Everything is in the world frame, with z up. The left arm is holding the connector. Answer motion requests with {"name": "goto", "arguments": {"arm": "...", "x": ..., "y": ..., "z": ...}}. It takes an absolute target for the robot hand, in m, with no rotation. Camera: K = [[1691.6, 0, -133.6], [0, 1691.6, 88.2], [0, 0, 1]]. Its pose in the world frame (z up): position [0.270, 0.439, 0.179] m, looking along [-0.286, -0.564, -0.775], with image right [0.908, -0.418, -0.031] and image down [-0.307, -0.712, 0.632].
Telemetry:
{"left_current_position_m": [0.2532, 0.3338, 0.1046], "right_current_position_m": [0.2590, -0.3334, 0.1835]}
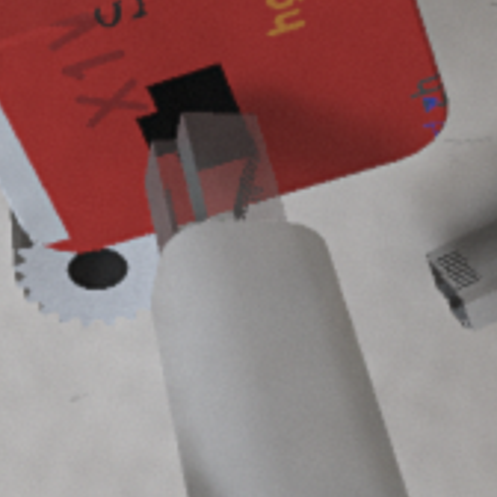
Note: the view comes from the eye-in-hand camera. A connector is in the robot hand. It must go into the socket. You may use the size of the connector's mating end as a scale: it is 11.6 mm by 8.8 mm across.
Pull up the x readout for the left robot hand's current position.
0.2532

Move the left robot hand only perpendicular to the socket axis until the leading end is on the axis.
{"name": "goto", "arguments": {"arm": "left", "x": 0.2533, "y": 0.3329, "z": 0.1046}}

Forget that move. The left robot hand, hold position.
{"name": "goto", "arguments": {"arm": "left", "x": 0.2532, "y": 0.3338, "z": 0.1046}}
